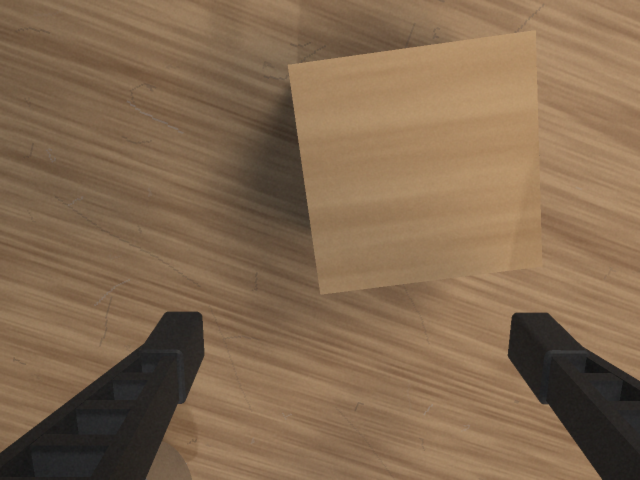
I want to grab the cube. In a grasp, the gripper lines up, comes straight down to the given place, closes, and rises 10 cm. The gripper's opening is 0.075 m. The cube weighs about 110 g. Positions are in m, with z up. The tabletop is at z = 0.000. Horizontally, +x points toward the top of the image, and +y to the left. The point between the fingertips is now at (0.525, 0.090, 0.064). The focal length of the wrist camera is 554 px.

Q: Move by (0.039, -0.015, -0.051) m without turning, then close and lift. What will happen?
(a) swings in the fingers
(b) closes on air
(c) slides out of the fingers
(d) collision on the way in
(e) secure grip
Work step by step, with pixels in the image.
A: Open fingertips: (277, 151) and (515, 152)
Their height above the table: 0.013 m
Way in: clear.
The fingers overlap it by 0.043 m from their tips.
Width at the pads: 0.057 m
Once gripped, the pads press on it about 10° from head-on.
Weight: about 110 g
Center of mass: (403, 156), 0.001 m horizontally from the middle of where it's gripped
The pads can hold that.
Answer: e
